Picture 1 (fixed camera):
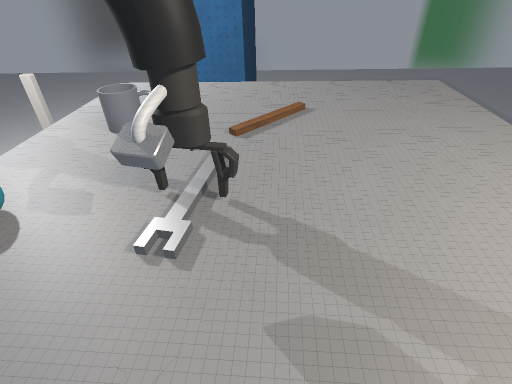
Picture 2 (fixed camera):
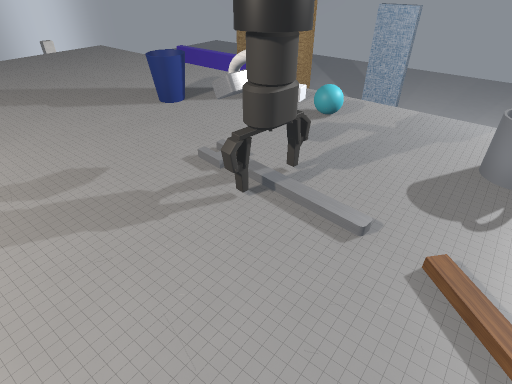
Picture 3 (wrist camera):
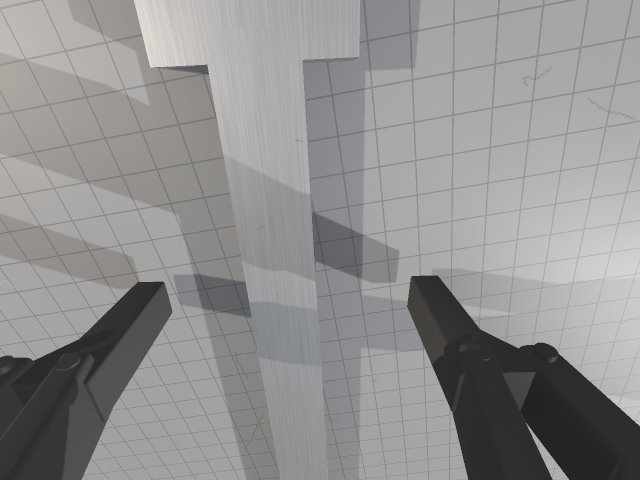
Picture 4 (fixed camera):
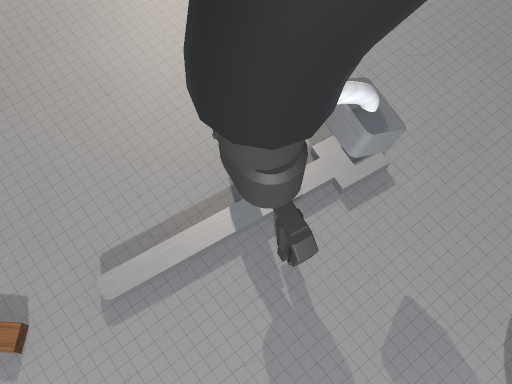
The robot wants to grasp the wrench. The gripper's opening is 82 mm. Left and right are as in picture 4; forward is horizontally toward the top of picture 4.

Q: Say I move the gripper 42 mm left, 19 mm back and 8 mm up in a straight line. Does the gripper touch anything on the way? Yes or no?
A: No
